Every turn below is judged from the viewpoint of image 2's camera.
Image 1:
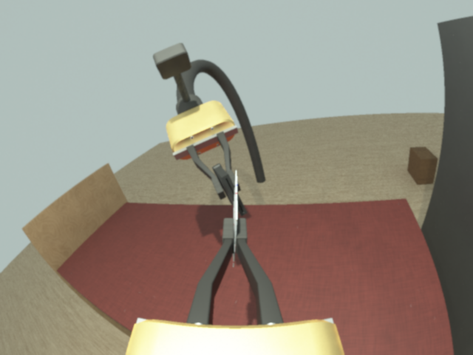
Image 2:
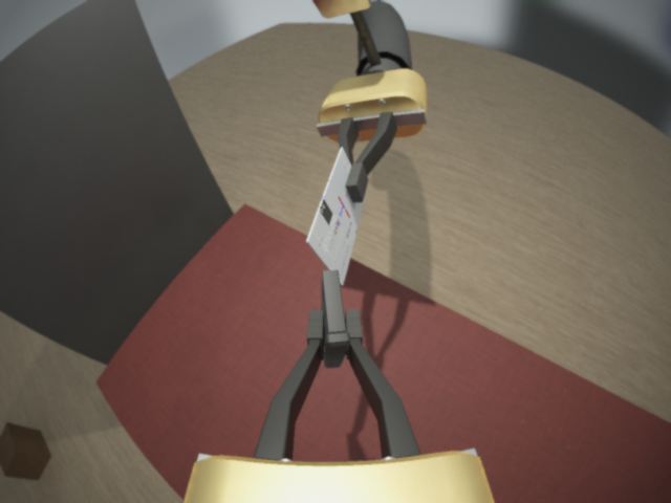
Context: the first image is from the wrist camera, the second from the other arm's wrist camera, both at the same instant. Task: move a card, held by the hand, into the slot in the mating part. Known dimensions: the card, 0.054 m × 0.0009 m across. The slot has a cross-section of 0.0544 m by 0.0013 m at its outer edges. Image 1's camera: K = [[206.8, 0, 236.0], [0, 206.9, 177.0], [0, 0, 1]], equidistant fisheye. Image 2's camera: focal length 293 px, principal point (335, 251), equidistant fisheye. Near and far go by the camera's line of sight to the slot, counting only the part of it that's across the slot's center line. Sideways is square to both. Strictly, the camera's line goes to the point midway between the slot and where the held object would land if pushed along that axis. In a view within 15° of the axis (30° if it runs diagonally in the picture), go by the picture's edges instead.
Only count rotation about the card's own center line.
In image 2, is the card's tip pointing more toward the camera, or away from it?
toward
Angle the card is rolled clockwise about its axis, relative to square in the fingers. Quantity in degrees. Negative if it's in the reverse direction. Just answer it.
-3
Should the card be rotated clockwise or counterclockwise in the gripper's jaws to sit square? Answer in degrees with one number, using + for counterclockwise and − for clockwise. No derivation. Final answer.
-3
